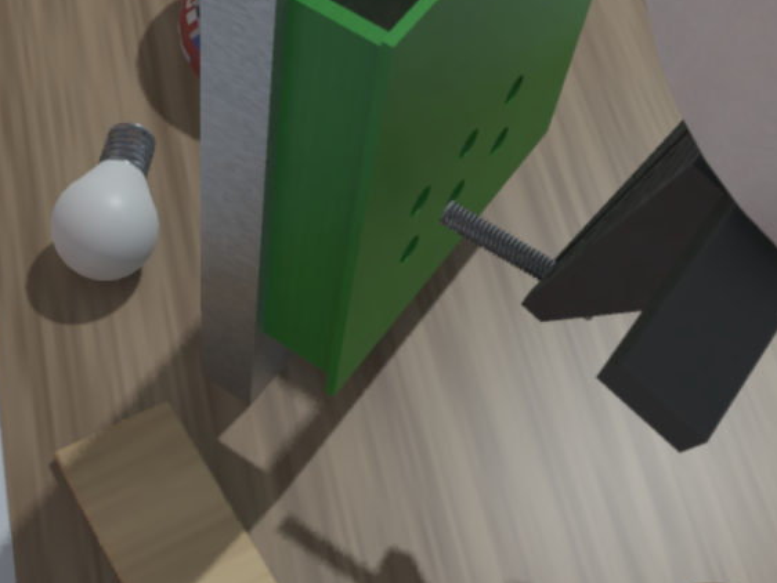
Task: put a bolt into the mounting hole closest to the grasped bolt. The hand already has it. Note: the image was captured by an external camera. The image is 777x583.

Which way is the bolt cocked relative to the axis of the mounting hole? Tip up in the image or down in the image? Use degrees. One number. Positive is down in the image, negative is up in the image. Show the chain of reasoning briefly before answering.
Tip at [446, 212]
20 mm back along its center line: [541, 267]
If it were straight, that would be at [541, 267]
The difference has a component of 0.3 px up in the image
At about 5.7 px/mm, that's 0.3 / 5.7 = 0.1 mm
Its tail end leans asin(0.1 / 20) = 0° that way
Final answer: 0
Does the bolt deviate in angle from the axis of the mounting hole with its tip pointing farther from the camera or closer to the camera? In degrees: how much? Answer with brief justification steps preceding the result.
If it were straight, the bolt would be seen about 78° from end-on
It's seen about 78° from end-on
Its tail end leans 78 - 78 = 0°
Final answer: 0°
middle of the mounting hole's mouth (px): [420, 201]
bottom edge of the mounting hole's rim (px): [411, 217]
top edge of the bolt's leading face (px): [453, 200]
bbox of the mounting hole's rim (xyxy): [410, 185, 430, 217]
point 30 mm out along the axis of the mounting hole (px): [563, 284]
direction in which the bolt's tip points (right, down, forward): [-0.81, -0.52, 0.28]
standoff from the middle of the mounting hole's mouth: 5.2 mm
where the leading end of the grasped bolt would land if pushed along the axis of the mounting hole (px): [422, 198]
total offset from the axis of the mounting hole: 0.7 mm
